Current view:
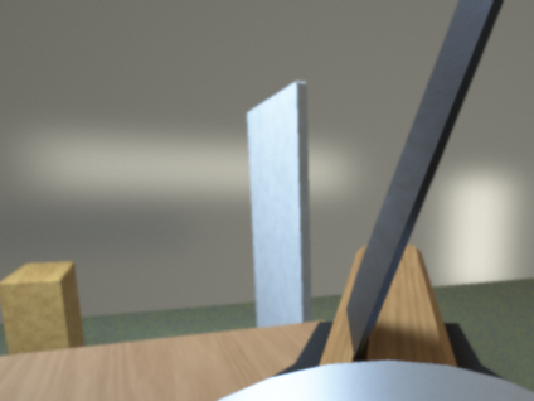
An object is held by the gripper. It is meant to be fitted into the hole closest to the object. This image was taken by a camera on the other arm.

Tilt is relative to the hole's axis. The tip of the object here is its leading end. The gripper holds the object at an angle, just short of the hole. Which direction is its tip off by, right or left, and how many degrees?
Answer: Left, 20 degrees

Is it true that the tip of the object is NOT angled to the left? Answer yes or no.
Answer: no

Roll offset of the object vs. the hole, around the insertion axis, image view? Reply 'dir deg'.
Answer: ccw 9

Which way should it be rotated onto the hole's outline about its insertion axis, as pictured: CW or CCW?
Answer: CW

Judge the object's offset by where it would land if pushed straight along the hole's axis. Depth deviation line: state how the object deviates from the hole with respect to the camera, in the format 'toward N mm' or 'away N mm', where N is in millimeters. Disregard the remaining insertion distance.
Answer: away 5.0 mm

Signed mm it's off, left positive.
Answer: 1.9 mm

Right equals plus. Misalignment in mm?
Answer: -1.9 mm

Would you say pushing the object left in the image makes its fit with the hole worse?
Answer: Yes
